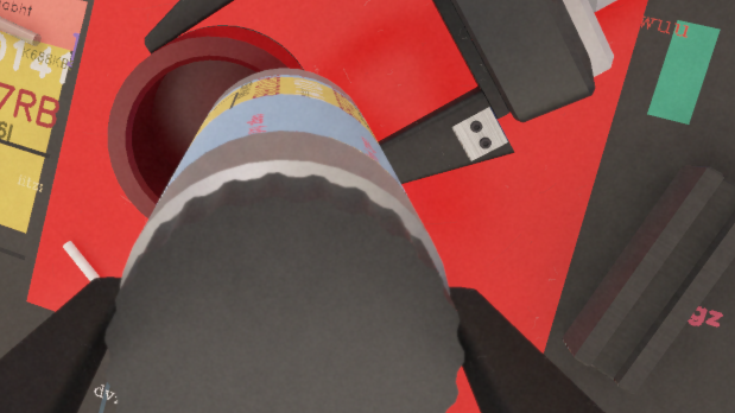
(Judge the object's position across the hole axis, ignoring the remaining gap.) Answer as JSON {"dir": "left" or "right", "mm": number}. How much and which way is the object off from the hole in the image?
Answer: {"dir": "right", "mm": 25}
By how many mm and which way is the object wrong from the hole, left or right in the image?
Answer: 25 mm right
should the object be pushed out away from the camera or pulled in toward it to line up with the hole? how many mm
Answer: pushed out away from the camera, 12 mm
